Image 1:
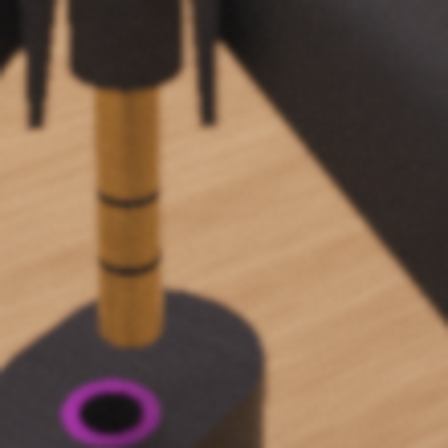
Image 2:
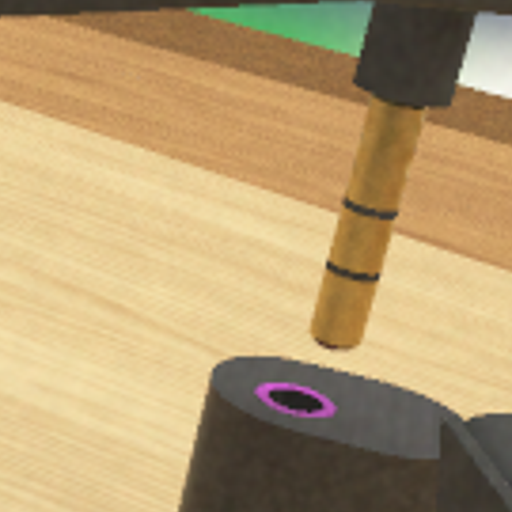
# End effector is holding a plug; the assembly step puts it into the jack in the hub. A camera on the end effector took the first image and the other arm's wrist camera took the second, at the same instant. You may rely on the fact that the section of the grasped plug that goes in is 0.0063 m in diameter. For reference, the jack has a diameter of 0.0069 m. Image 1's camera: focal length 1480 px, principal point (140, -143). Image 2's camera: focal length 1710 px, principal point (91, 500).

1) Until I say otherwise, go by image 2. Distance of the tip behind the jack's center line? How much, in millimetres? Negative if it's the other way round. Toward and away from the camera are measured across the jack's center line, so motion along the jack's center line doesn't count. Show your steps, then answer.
Image 2: tip at (333, 344), jack at (295, 400)
Image 1: tip at (130, 334), jack at (111, 413)
Let g be the gap along the axis, d the offset away from image 2's camera, and s the offset to the right in image 2
s ≈ 2.5 mm
In image 2 it looks 7.5 mm out along the axis: 0.93 g + 0.36 d = 7.5
In image 1 it looks 2.1 mm across the axis (right is positive): -0.75 d + 0.66 s = 2.1
Solving: g = 8.3 mm, d = -0.6 mm
Answer: -0.6
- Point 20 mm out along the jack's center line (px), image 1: (107, 242)
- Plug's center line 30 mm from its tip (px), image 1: (126, 65)
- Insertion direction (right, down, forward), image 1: [0.01, 0.95, 0.32]
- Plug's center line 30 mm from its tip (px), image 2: (401, 92)
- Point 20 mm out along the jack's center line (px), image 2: (338, 242)
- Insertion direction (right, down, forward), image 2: [-0.19, 0.88, 0.43]
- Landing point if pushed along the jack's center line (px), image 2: (315, 407)
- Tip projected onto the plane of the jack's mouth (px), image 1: (132, 402)
